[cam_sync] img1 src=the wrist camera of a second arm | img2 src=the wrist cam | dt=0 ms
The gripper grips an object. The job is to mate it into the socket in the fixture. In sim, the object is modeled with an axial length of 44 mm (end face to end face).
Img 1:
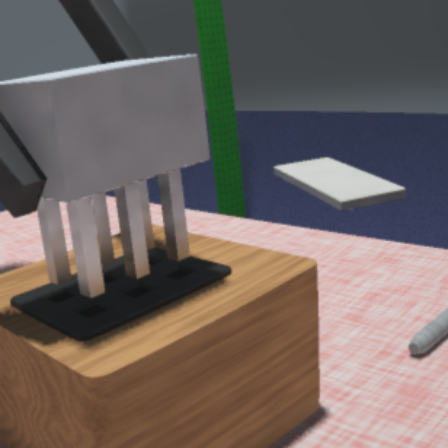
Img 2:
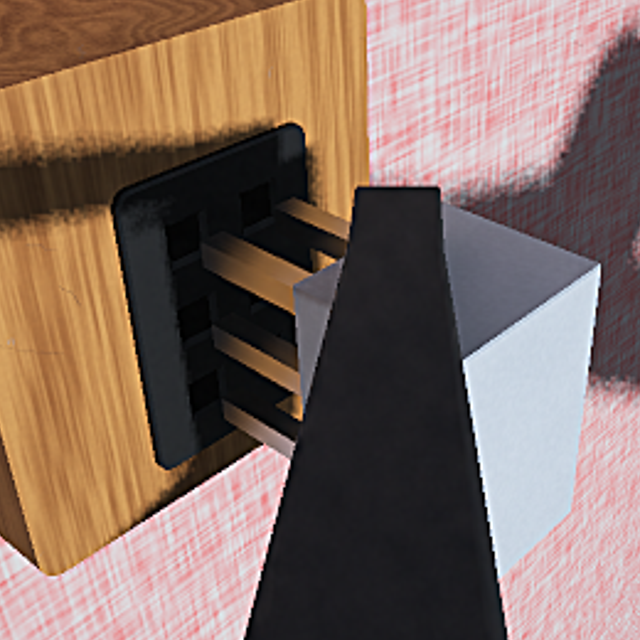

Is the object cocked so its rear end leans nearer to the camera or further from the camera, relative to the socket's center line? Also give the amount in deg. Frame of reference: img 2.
0°
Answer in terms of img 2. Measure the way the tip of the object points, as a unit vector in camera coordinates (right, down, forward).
[-0.76, -0.39, 0.53]
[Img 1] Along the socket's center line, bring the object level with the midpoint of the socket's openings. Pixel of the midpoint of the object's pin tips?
[122, 284]
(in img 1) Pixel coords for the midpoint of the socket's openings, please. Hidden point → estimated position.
[120, 283]
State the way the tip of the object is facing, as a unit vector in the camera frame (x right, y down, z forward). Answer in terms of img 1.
[0.14, 0.97, 0.19]
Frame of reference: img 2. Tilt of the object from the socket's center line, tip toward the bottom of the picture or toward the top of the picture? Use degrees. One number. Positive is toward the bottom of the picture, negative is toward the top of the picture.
0
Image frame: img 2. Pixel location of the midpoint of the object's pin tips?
[257, 310]
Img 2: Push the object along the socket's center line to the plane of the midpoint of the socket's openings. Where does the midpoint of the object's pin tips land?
[238, 300]
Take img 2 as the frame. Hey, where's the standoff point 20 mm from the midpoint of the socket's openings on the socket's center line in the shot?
[339, 359]
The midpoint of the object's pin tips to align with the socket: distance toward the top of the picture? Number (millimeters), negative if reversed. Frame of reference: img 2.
-0.6
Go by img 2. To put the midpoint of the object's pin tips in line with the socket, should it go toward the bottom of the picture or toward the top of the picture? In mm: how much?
down, 0.6 mm
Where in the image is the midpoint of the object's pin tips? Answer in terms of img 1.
[120, 268]
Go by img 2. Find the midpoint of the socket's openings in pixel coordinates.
[233, 302]
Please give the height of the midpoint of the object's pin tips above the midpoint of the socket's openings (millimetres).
3.8 mm
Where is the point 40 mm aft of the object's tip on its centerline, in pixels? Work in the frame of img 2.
[496, 436]
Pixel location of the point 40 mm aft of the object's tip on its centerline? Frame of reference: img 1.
[94, 86]
